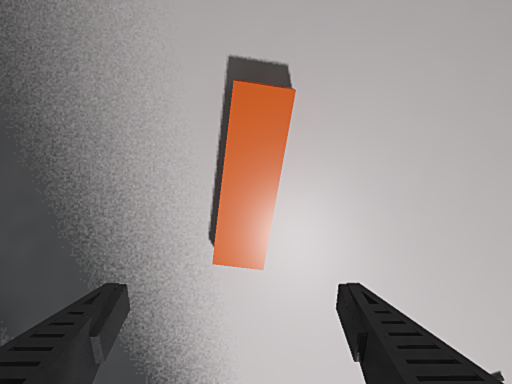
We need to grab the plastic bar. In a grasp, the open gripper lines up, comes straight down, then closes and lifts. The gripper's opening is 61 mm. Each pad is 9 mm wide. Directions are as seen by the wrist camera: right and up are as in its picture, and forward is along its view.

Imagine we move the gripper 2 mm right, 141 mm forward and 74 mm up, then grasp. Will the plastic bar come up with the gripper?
Yes.

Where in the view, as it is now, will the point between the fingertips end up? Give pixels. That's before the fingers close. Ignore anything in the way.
(249, 131)

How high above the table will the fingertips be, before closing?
8 mm

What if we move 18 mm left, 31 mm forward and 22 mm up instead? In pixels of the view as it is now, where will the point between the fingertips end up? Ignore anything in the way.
(192, 214)

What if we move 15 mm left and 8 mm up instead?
(183, 269)

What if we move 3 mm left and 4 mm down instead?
(224, 310)

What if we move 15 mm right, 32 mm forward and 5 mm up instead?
(278, 258)
